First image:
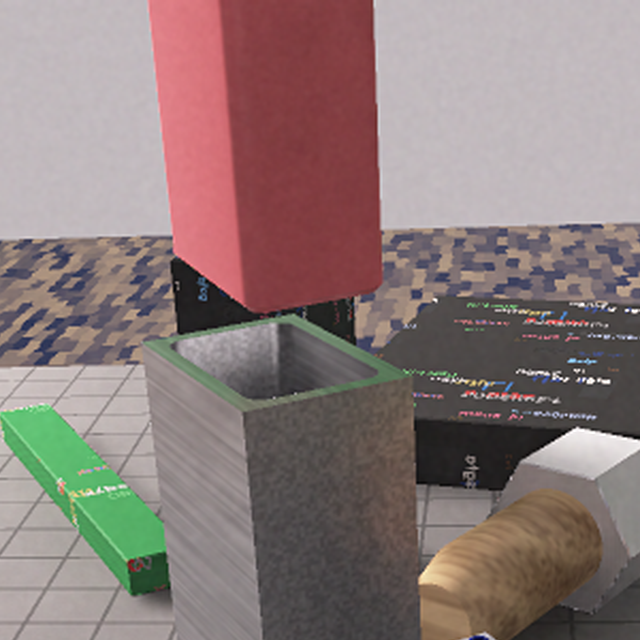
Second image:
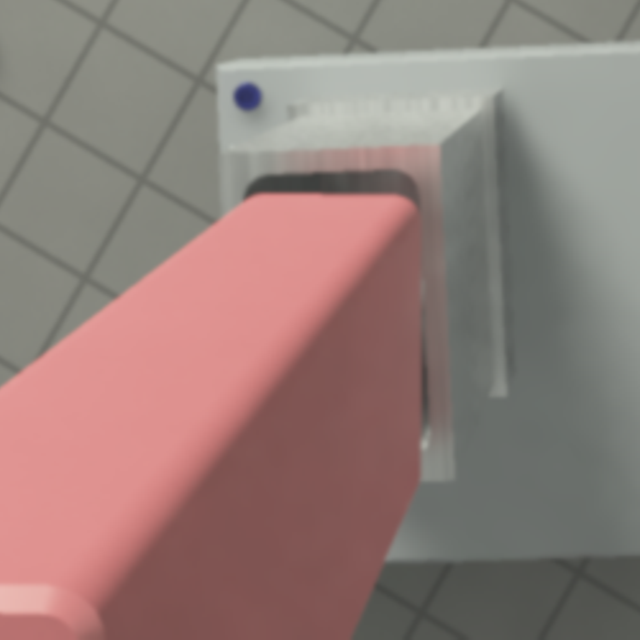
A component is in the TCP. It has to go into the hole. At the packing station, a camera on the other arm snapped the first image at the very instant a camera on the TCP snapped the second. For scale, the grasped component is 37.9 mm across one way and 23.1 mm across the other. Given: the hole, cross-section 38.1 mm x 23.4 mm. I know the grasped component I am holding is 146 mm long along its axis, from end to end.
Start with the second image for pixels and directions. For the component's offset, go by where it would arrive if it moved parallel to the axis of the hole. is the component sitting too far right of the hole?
yes
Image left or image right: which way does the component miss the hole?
Image right
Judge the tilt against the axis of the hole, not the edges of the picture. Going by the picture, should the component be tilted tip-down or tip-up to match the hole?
tip-down
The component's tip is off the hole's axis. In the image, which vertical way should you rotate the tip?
Down
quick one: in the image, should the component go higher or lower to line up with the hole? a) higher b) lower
a
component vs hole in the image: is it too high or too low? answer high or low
low
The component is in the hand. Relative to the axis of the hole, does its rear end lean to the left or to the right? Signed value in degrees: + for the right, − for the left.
-1
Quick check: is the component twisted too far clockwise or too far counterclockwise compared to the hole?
clockwise
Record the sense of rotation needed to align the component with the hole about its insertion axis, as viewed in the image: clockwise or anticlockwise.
anticlockwise
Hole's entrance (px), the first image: [270, 358]
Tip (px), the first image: [275, 273]
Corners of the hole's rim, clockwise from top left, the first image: [163, 343], [285, 320], [386, 374], [252, 403]
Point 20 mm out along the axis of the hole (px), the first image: [260, 236]
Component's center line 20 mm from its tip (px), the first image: [266, 146]
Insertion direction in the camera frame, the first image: [0.05, 0.88, 0.47]
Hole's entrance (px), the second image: [336, 316]
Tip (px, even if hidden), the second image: [330, 344]
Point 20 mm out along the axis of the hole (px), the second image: [310, 344]
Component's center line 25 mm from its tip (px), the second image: [293, 394]
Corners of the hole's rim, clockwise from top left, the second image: [242, 175], [417, 167], [430, 458], [254, 464]
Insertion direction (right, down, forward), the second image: [0.05, 0.02, 1.00]
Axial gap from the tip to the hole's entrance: 14 mm
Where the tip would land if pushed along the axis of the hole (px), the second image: [347, 324]
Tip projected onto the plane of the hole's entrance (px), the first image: [281, 358]
